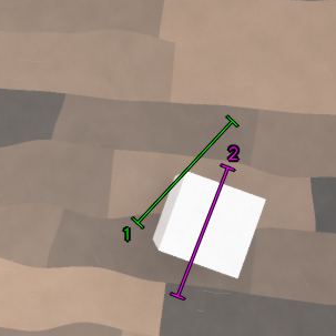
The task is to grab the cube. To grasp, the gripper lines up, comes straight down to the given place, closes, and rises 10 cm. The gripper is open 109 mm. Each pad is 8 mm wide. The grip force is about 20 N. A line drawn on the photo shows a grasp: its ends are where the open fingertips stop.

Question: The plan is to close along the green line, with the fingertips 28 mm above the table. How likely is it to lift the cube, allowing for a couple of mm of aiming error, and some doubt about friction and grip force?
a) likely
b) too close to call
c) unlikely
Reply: c
